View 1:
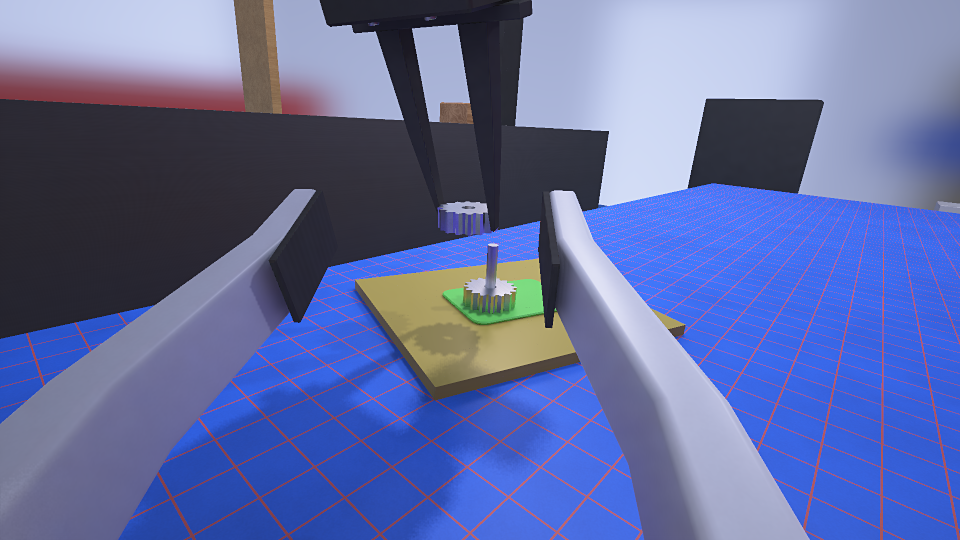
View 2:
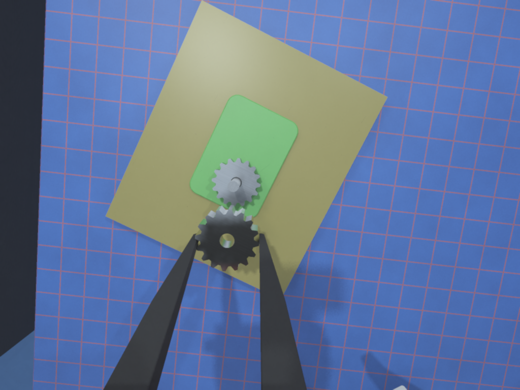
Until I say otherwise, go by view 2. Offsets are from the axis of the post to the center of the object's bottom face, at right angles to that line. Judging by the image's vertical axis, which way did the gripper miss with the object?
Down

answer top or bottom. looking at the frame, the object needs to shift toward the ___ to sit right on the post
top

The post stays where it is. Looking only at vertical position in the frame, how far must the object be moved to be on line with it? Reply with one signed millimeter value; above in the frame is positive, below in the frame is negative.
+28 mm

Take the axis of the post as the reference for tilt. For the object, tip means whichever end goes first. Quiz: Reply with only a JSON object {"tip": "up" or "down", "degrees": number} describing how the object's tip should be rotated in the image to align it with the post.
{"tip": "down", "degrees": 2}

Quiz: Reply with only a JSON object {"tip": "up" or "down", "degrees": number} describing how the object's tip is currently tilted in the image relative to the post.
{"tip": "up", "degrees": 2}

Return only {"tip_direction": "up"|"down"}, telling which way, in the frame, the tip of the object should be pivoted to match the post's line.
{"tip_direction": "down"}

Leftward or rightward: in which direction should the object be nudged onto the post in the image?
Rightward

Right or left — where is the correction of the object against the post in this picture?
Right
